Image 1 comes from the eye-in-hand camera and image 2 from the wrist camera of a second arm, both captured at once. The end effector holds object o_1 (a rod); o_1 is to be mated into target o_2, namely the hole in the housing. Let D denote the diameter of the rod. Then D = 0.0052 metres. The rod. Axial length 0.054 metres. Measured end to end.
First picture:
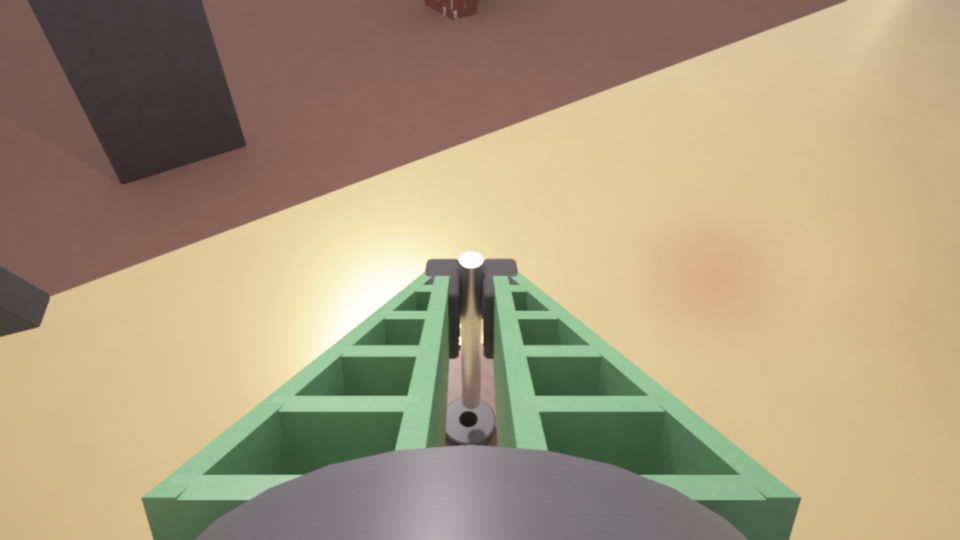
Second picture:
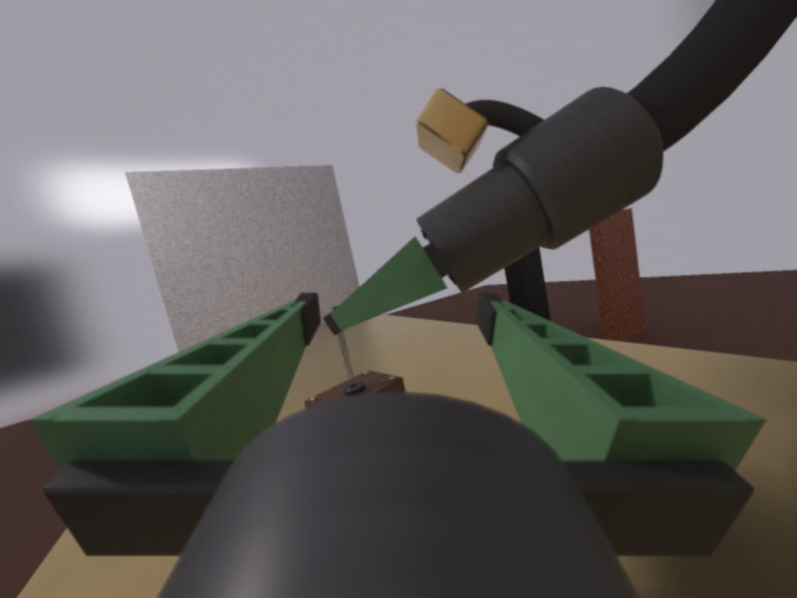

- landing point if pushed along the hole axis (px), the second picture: (352, 385)
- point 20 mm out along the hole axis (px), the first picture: (468, 377)
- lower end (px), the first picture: (471, 401)
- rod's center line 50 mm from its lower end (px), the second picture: (335, 311)
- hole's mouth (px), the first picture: (468, 419)
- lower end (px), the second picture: (350, 376)
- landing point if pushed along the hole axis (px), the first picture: (471, 415)
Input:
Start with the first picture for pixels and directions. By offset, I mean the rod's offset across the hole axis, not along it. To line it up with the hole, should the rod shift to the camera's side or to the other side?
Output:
the camera's side
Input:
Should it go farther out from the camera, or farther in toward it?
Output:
Farther in toward the camera, 1 mm.
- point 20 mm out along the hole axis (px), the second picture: (347, 360)
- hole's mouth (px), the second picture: (353, 385)
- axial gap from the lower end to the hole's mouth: 7 mm
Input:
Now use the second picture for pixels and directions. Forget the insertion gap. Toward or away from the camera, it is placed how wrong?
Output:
Too far away from the camera
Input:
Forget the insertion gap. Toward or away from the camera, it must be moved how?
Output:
Toward the camera
